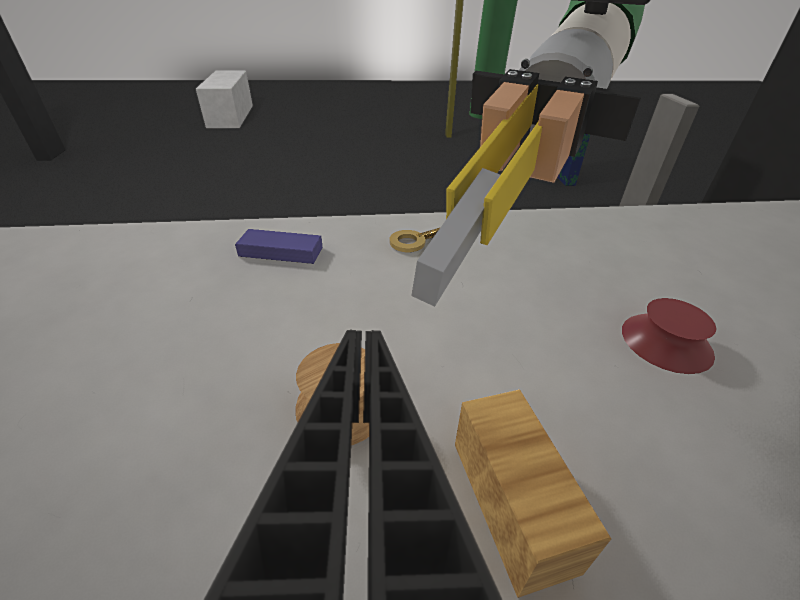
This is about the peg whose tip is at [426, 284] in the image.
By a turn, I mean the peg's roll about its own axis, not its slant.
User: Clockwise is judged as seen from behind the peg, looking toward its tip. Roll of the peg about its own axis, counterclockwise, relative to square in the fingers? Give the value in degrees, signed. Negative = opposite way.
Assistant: +9.6
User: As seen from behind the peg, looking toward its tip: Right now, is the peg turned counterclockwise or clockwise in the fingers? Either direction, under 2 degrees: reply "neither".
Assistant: Counterclockwise
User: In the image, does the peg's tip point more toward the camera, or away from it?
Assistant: Toward
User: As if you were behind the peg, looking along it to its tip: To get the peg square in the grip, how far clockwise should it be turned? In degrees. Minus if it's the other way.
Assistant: +9.6
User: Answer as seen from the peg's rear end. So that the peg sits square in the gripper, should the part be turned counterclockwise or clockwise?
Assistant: Clockwise
